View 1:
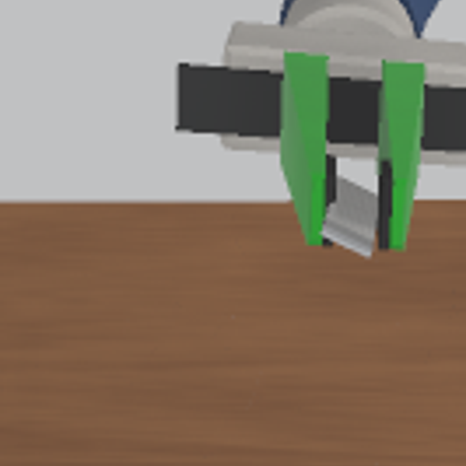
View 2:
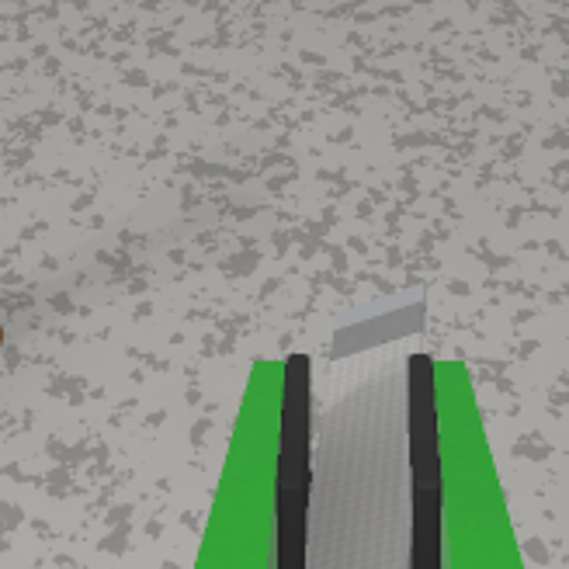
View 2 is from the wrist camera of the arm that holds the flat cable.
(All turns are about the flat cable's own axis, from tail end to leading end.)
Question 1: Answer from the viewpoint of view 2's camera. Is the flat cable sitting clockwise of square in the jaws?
No
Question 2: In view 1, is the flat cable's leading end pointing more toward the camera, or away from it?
Toward
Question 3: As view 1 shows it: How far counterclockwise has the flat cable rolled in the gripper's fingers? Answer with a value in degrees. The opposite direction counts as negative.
-23
